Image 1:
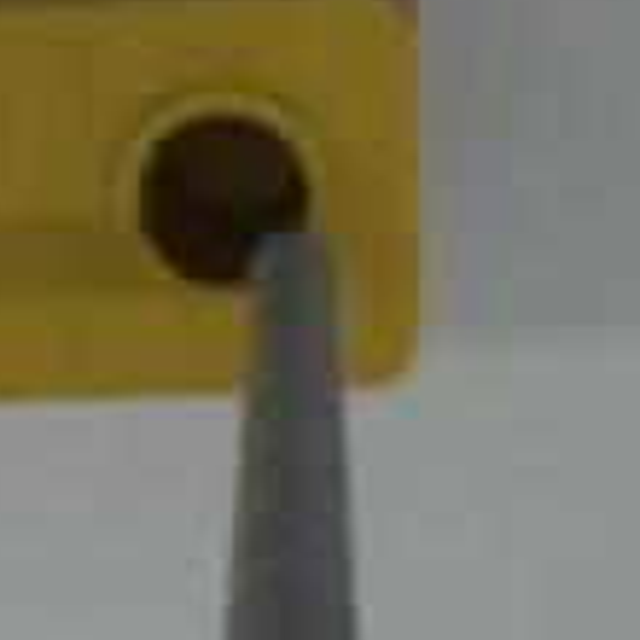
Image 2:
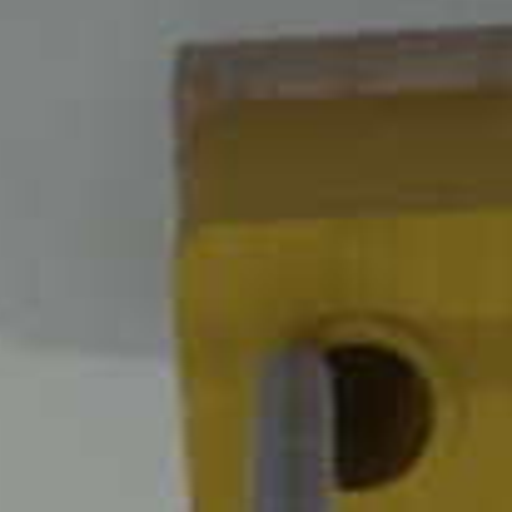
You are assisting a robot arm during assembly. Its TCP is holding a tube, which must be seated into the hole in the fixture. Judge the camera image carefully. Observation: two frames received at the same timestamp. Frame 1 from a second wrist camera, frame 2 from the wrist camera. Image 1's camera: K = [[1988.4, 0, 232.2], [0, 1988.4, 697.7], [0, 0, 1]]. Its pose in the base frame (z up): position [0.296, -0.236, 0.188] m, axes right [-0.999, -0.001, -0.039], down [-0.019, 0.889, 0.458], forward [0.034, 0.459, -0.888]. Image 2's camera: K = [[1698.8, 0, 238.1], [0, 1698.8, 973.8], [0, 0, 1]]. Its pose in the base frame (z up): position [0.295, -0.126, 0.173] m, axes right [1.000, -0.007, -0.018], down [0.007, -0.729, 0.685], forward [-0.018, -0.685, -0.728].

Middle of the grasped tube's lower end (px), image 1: [295, 269]
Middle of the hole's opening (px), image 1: [223, 201]
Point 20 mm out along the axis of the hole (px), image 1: [211, 265]
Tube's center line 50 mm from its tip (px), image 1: [292, 489]
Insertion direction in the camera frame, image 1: [0.04, -0.46, 0.89]
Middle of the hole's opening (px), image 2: [356, 419]
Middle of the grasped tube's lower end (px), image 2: [292, 383]
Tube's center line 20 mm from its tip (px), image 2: [291, 490]
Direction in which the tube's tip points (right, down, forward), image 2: [0.03, -0.69, 0.73]
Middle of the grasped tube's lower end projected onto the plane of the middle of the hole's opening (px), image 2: [292, 369]
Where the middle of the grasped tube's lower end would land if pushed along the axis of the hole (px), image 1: [295, 259]
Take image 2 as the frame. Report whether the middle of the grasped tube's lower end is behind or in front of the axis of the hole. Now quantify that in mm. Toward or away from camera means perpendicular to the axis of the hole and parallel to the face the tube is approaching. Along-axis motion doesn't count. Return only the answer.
In front, 5.2 mm
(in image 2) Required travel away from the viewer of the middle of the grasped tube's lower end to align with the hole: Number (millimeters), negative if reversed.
5.2
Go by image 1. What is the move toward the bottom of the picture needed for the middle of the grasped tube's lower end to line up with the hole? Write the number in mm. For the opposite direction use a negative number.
-4.8
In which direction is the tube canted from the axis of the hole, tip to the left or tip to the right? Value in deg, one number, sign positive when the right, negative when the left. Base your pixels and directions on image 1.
0
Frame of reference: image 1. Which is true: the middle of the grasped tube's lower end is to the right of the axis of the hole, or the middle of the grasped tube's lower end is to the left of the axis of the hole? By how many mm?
Right, 6.0 mm
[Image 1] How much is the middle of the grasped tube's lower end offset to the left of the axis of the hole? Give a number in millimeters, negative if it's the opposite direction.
-6.0
